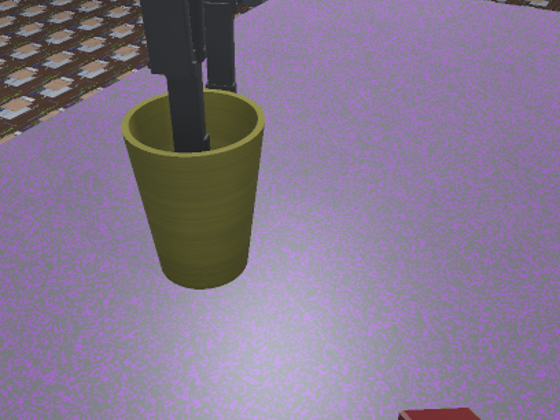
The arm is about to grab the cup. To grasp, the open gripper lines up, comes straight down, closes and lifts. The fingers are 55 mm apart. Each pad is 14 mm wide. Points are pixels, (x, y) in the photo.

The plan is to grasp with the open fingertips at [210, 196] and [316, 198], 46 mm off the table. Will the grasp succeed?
Yes.
